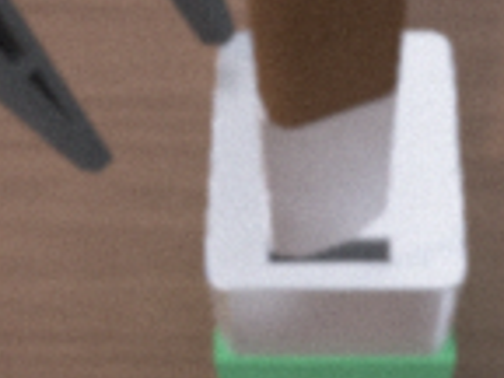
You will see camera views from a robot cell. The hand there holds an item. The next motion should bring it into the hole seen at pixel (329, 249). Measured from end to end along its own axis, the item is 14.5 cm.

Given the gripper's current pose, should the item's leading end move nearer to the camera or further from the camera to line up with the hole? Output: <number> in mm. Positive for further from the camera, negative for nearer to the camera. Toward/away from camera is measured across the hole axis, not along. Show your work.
Lower end at (328,244), hole at (329,249)
Gap along the axis ≈ 18.0 mm
Pushed straight in, it lands at (328,281)
Its miss has a component of 31.9 px nearer to the camera
Scale that way ≈ 4.83 px/mm
Offset = 31.9 / 4.83 = 6.6 mm
=> 6.6

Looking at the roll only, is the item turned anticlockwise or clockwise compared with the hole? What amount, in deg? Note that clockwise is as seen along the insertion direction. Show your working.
Across its lower end, its midline runs from (301,254) to (354,235)
Matched to the hole, that would run from (299,244) to (356,244)
So it's rolled about 22° anticlockwise
=> 22° anticlockwise

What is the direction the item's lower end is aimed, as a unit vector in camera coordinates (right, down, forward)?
[0.00, 0.55, 0.84]

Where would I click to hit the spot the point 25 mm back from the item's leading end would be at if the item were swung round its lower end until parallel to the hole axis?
(328,185)
